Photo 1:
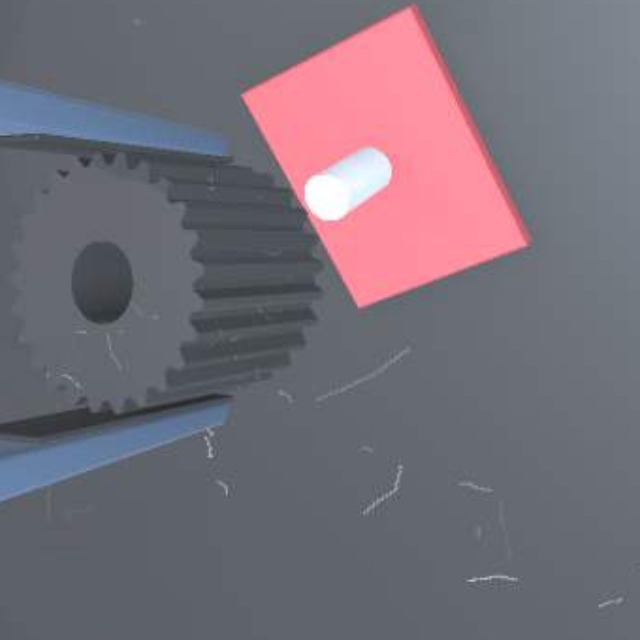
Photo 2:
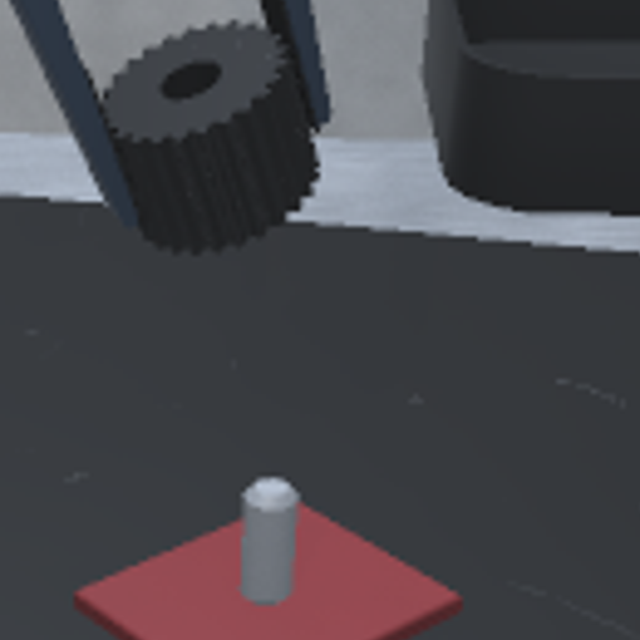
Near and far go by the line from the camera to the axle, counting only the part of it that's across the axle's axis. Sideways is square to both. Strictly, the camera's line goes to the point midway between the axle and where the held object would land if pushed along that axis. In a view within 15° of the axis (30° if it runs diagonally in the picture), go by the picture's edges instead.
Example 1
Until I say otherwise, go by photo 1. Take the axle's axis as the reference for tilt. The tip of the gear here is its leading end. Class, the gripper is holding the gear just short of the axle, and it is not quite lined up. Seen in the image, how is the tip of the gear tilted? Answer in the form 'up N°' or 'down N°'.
down 21°
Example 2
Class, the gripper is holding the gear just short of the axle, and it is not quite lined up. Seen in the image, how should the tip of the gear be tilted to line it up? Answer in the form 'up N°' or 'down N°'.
up 21°
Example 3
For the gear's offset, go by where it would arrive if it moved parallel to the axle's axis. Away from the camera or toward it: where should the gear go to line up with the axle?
Away from it
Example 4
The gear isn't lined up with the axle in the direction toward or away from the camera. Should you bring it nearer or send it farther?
Farther
